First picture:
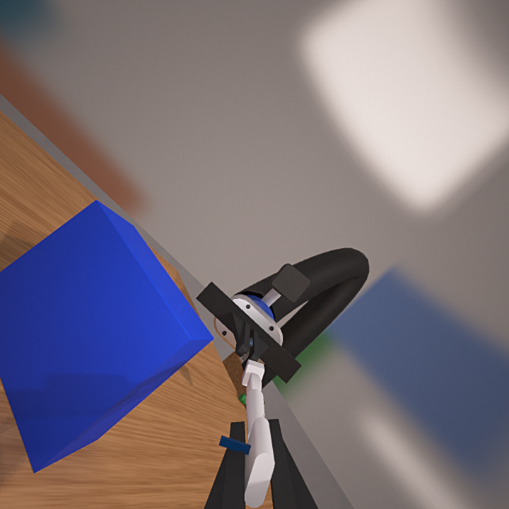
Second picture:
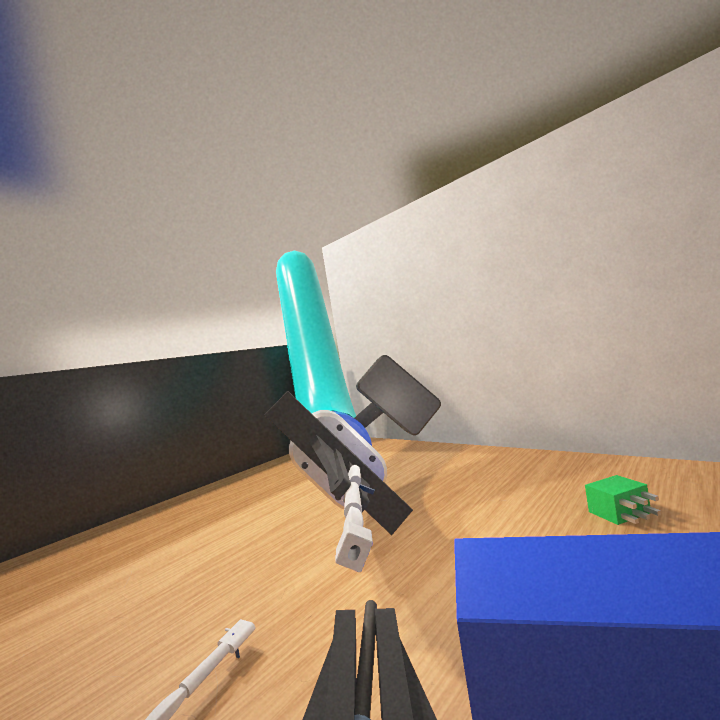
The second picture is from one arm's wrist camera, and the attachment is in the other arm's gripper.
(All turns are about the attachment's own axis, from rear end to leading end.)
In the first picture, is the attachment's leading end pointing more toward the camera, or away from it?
Away
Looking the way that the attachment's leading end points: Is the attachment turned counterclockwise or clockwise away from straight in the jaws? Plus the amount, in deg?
Clockwise, 21 degrees
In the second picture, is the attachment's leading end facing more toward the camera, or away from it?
Toward
